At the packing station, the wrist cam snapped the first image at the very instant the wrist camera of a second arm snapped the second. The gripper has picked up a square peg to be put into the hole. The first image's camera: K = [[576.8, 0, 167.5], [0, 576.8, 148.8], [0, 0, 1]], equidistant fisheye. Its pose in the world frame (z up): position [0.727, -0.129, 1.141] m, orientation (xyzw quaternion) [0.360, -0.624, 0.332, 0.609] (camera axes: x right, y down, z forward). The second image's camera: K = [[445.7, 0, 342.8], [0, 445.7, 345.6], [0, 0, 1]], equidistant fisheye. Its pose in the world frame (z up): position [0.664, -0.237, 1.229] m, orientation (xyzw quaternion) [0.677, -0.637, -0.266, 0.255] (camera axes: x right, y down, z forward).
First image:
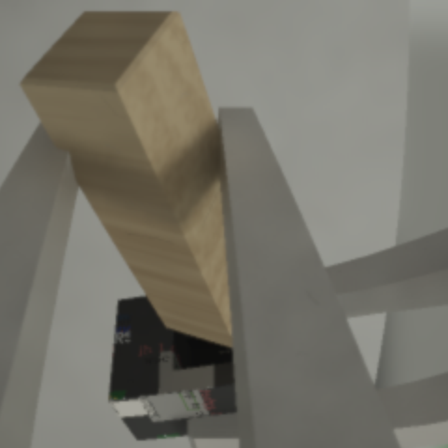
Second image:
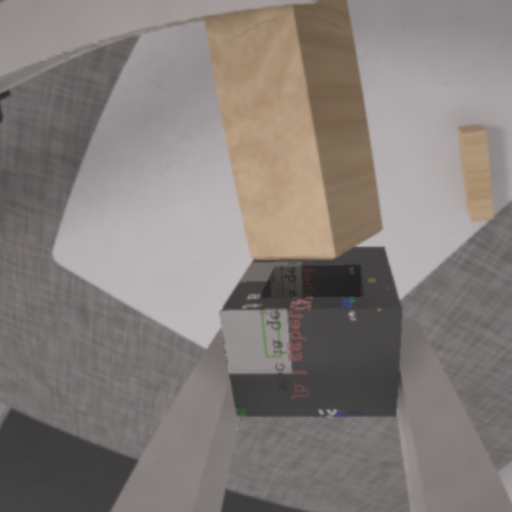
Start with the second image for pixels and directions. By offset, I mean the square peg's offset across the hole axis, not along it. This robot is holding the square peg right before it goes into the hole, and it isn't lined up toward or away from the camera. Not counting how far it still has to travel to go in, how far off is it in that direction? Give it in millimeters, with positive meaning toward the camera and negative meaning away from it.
+3.8 mm
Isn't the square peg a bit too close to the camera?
Yes
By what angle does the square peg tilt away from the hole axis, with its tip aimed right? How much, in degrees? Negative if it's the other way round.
+8.0
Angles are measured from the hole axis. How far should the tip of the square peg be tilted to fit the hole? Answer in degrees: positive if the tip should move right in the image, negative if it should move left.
-8.0°
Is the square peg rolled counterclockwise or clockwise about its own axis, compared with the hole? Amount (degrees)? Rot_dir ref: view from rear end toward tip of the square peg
Clockwise, 28.9°
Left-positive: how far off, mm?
-1.3 mm
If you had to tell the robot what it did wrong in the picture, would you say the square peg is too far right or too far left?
I'd say it's too far right.
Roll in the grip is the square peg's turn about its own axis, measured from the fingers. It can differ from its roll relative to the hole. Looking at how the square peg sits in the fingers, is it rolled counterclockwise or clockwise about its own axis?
Clockwise
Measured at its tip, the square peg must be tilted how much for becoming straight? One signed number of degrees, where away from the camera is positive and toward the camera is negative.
+2.4°
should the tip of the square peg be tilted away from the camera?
yes
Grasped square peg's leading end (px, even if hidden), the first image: [217, 306]
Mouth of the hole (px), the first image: [211, 332]
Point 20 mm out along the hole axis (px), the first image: [193, 286]
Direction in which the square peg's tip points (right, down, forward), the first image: [0.29, 0.70, 0.66]
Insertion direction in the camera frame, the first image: [0.26, 0.79, 0.55]
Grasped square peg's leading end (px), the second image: [319, 245]
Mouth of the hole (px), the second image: [314, 279]
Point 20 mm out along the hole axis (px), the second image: [311, 190]
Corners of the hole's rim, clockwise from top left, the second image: [274, 266], [360, 264], [363, 296], [258, 298]
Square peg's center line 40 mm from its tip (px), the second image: [285, 54]
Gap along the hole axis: 8.9 mm
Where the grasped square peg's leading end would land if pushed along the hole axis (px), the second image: [320, 285]
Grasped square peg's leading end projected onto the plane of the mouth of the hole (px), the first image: [224, 326]
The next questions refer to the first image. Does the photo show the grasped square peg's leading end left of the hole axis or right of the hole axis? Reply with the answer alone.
Right
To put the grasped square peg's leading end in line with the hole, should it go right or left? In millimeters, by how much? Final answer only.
Left, 4.0 mm
